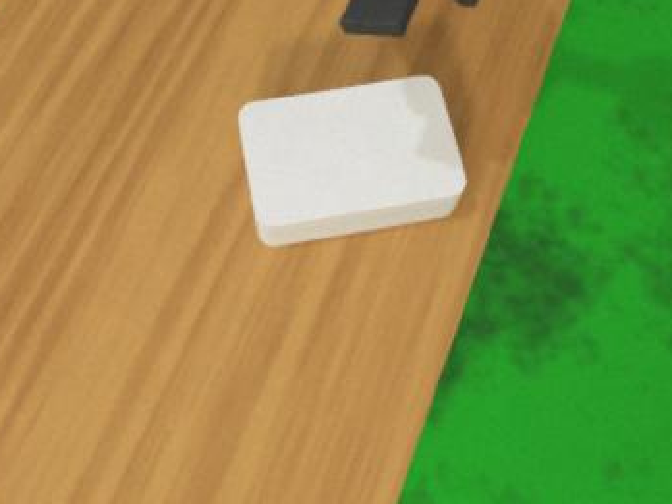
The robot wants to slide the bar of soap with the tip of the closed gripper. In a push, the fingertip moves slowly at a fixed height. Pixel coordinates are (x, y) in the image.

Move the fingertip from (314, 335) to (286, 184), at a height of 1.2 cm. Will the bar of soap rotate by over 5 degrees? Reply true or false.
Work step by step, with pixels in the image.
In the image, it goes mostly up.
The center of mass is at (348, 160).
The push's line passes left of the center of mass.
Pushing up, left of the center of mass, turns it clockwise.
Answer: true
